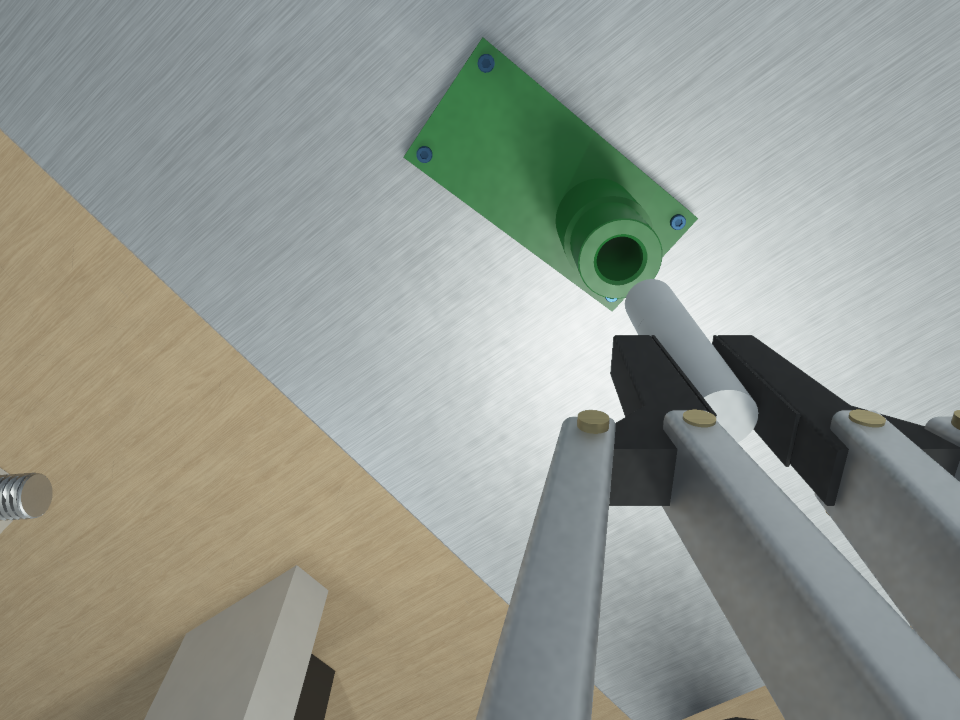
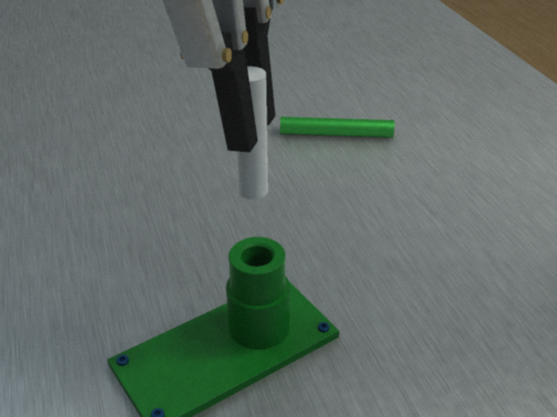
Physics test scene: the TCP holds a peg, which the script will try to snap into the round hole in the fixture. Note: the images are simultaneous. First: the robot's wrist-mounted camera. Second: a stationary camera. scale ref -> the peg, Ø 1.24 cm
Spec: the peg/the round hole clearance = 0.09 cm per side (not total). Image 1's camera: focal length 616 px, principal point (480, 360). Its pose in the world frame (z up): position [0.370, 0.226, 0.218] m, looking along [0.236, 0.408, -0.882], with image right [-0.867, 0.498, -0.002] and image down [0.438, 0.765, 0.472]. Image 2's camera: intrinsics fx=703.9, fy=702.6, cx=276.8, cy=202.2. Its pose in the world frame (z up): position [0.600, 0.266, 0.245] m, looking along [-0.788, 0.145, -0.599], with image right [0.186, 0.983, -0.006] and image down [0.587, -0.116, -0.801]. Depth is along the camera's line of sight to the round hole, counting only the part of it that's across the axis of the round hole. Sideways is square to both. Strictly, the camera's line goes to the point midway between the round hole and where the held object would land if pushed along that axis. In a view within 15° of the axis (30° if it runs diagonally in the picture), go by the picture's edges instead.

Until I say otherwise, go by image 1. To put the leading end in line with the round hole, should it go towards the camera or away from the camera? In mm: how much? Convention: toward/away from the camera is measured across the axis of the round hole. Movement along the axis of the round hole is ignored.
Away, 1 mm
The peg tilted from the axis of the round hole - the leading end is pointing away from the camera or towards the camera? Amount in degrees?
0 degrees
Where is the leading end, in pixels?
(649, 301)
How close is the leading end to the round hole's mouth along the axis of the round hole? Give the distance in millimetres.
35 mm
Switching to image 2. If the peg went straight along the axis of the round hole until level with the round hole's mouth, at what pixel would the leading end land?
(255, 253)
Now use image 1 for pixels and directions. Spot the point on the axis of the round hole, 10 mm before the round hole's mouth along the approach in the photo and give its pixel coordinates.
(627, 271)
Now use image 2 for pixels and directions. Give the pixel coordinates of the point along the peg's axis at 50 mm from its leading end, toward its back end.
(249, 82)
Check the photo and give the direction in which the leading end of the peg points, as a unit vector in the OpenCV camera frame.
[0.01, 0.80, 0.60]
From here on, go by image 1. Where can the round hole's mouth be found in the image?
(620, 260)
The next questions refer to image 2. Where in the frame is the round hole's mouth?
(256, 254)
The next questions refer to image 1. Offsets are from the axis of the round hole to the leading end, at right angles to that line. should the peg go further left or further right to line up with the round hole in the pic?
further left
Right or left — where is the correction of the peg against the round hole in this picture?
Left
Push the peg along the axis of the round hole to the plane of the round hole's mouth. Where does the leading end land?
(621, 257)
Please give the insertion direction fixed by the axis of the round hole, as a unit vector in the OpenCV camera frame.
[0.00, -0.47, 0.88]
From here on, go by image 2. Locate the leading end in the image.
(253, 190)
